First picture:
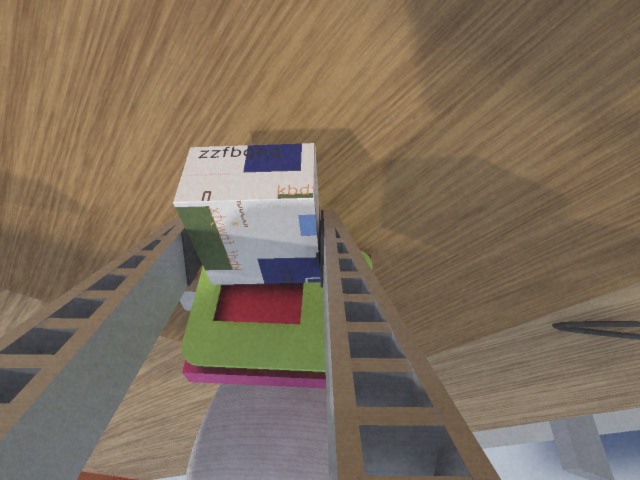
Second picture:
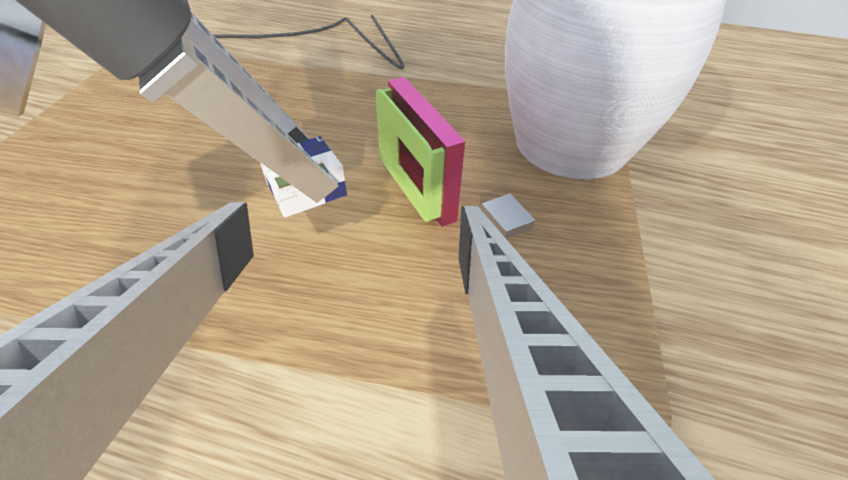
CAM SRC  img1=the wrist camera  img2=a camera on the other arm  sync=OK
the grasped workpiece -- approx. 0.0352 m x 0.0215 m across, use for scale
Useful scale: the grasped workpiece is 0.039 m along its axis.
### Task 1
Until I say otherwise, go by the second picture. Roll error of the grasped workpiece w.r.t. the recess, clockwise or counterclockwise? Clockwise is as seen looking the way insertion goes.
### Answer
counterclockwise

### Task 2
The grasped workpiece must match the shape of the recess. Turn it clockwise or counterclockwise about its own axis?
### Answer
clockwise

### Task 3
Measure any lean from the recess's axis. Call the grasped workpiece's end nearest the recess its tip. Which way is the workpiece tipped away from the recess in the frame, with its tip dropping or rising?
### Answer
rising

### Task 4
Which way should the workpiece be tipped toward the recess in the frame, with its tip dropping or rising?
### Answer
dropping

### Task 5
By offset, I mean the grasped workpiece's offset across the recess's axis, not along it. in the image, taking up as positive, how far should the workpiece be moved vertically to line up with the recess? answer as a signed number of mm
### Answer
-13.9 mm

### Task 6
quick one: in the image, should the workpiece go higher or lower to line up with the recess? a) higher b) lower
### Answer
b

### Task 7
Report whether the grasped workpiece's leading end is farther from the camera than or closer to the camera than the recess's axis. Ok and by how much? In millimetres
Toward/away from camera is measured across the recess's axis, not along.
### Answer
1.5 mm farther

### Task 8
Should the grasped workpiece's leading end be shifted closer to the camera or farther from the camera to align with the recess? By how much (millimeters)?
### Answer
1.5 mm closer
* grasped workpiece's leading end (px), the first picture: [269, 256]
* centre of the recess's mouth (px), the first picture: [259, 297]
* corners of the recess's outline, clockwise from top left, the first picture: [223, 272], [304, 275], [300, 323], [212, 319]
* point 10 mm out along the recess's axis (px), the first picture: [256, 285]
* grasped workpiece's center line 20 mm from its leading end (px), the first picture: [259, 217]
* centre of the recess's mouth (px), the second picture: [408, 166]
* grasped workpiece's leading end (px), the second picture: [334, 165]
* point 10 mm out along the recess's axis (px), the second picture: [394, 171]
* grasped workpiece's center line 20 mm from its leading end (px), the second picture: [302, 175]
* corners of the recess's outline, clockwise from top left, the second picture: [395, 135], [422, 169], [421, 198], [396, 164]
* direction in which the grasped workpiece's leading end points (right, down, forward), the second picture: [0.88, -0.35, 0.33]
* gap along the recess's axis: 45.0 mm
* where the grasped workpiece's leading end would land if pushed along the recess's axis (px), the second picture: [401, 145]
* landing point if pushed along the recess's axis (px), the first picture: [280, 317]
